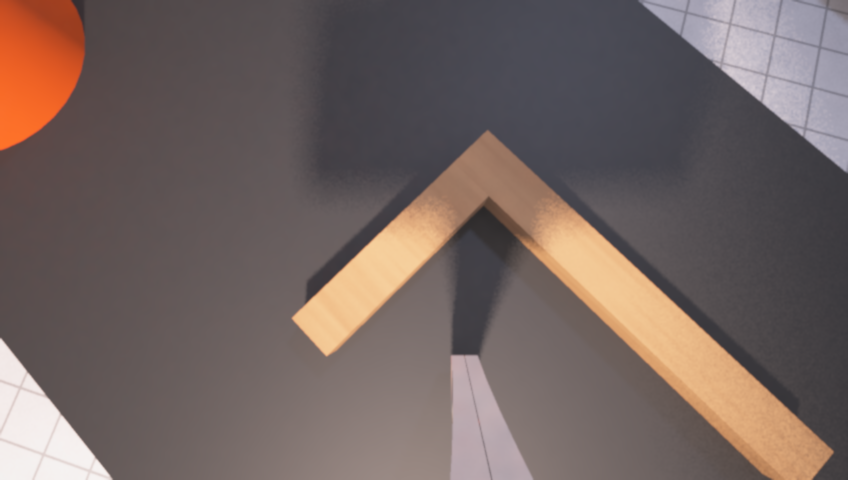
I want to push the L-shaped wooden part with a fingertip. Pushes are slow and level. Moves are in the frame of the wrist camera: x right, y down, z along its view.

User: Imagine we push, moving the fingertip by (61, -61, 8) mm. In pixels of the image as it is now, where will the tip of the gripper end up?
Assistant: (654, 171)

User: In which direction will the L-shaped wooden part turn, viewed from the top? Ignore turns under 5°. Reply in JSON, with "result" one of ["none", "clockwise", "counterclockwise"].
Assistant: {"result": "none"}
